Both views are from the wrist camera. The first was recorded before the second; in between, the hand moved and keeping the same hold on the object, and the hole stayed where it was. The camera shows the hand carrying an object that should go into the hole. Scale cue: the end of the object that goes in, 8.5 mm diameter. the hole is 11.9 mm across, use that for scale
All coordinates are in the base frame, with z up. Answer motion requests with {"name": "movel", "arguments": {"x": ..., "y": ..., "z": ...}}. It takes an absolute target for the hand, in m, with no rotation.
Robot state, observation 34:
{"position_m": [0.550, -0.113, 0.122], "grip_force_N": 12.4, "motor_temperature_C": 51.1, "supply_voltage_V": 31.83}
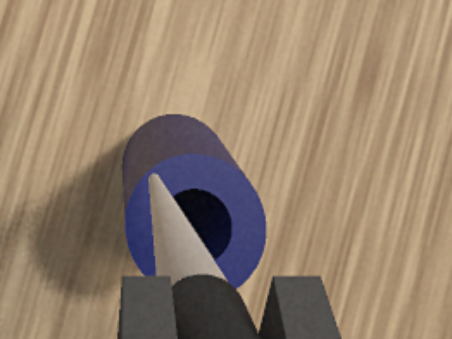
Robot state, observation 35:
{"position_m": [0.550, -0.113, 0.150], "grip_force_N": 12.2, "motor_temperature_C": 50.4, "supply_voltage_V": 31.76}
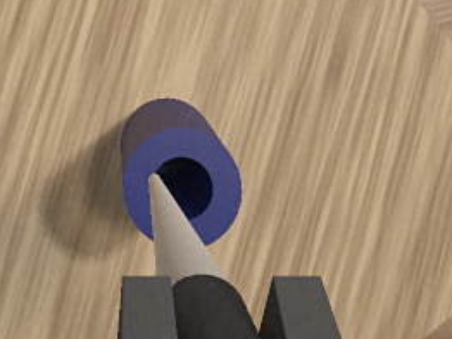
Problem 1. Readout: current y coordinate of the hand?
-0.113
